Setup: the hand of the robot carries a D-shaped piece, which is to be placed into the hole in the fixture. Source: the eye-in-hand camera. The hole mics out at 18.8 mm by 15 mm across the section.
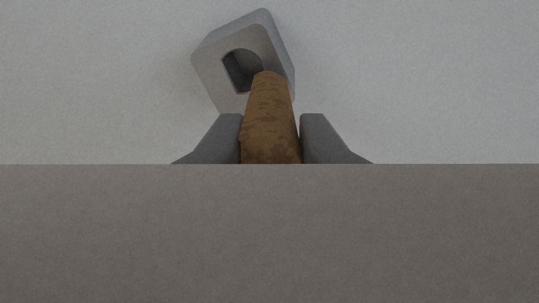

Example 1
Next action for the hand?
Swing the D-shaped piece's tail end 10 degrees away from the camera, pivoting on its leading end. Twist it 24 degrees counterclockwise, as seen from its tail end. Shift the D-shaped piece 12.4 mm left and 2.7 mm toward the camera. Then guide it straight in.
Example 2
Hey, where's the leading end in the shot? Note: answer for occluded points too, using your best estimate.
[267, 92]
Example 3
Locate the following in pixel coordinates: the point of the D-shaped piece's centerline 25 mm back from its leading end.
[266, 107]
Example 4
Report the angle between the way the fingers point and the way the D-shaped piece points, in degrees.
0 degrees
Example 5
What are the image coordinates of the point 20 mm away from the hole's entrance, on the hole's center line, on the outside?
[235, 89]
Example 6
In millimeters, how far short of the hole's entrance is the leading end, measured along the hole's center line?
8.3 mm
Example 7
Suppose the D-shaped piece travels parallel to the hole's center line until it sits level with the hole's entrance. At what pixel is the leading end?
[268, 85]
